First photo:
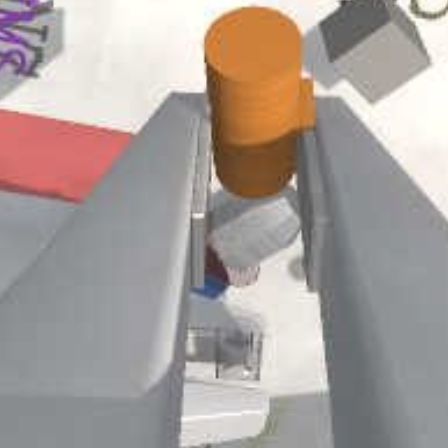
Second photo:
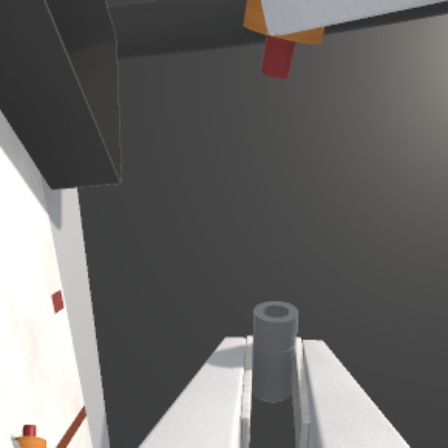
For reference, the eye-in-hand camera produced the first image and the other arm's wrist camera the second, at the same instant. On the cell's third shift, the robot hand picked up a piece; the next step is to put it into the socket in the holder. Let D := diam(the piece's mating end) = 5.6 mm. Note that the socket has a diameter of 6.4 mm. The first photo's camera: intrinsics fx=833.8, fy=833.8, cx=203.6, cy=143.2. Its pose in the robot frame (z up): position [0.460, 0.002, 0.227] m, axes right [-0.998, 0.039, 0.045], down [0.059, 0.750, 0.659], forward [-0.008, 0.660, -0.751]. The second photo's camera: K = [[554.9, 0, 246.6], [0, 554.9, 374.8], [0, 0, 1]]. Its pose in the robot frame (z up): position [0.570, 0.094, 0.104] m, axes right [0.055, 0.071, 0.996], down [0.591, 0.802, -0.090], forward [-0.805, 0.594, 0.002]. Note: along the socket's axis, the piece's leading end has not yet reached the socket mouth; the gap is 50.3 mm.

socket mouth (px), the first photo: x=239, y=335
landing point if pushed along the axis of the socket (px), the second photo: x=264, y=308
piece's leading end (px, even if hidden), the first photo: x=255, y=183
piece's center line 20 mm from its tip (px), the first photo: x=254, y=122
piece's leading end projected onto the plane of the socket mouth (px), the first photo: x=246, y=325
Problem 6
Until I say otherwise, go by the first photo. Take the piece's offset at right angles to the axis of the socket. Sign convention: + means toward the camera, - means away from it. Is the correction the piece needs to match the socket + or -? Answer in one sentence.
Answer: The correction is +.
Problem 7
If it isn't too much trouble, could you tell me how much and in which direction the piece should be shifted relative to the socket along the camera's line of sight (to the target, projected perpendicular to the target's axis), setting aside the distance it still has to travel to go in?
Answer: 2.8 mm toward the camera
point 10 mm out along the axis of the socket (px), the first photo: x=240, y=311
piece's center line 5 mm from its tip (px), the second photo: x=280, y=45
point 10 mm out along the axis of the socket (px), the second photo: x=278, y=272
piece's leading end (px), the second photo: x=274, y=74
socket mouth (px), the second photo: x=276, y=311
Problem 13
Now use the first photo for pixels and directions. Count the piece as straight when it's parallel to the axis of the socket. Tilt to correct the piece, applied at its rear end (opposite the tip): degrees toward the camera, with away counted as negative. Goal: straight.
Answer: -10°
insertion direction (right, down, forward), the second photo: [-0.02, 0.82, 0.57]
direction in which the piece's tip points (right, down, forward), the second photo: [-0.19, 0.78, 0.60]
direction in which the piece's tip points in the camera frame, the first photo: [0.06, 0.55, 0.83]
